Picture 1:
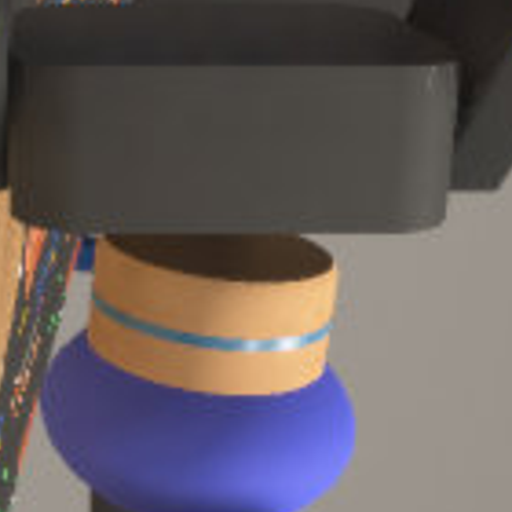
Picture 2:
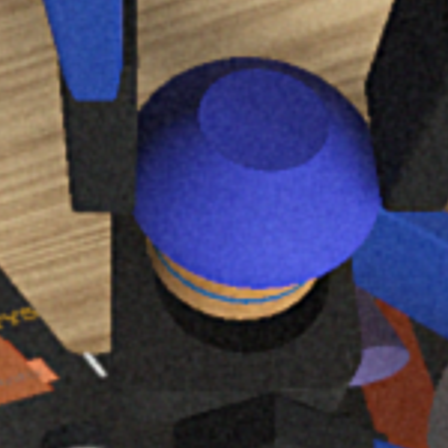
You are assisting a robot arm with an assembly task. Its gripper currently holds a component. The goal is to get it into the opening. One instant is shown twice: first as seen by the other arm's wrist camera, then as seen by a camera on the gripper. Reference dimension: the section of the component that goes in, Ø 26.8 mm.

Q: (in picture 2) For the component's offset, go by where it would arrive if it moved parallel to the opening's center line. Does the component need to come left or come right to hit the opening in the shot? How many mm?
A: Right, 2.0 mm
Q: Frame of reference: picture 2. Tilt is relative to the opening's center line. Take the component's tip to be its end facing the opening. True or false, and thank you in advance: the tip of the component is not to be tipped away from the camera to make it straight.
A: False
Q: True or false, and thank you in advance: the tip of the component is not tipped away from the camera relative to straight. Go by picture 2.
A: True
